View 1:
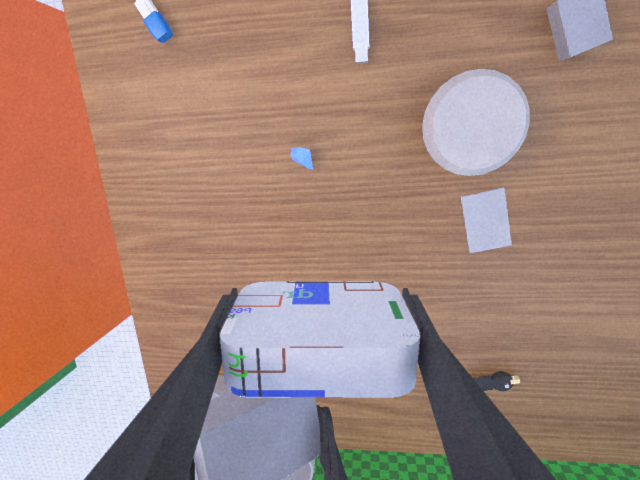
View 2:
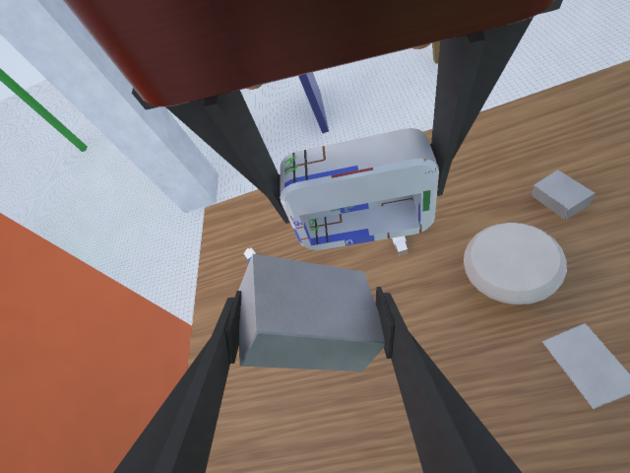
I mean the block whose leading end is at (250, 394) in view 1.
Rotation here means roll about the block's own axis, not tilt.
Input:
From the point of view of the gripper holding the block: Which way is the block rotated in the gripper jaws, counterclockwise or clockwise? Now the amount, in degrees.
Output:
clockwise, 22°
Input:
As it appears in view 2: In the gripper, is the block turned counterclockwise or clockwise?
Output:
clockwise
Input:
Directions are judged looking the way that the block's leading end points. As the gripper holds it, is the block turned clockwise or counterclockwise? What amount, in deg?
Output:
clockwise, 22°
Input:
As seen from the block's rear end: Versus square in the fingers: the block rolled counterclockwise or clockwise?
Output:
clockwise
